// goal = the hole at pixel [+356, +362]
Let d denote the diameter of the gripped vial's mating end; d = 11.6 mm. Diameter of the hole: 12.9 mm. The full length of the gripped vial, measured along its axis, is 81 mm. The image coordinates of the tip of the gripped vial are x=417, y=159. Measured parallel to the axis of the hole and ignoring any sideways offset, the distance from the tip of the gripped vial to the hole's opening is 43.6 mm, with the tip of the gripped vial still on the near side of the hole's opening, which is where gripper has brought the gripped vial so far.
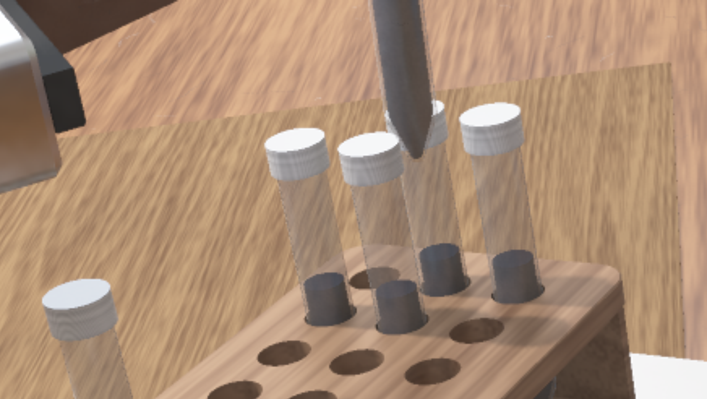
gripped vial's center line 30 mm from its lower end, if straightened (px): x=394, y=30
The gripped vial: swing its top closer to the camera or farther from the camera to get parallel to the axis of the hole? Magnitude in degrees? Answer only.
farther, 5.7°
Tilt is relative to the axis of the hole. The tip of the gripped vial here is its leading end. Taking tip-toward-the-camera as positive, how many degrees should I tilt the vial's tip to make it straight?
5.7 degrees
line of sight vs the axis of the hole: 64.2°
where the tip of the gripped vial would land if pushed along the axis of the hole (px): x=448, y=334
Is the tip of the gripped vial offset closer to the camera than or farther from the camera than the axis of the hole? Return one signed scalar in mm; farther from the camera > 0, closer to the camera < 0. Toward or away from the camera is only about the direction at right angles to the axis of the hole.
5.5
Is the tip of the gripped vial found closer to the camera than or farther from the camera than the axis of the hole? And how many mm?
farther, 5.5 mm
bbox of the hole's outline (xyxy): [329, 349, 384, 375]
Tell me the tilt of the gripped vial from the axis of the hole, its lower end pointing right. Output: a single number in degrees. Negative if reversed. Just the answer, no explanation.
-1.9
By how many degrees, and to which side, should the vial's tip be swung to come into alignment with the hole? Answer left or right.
1.9 degrees, right
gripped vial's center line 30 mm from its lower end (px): x=400, y=34
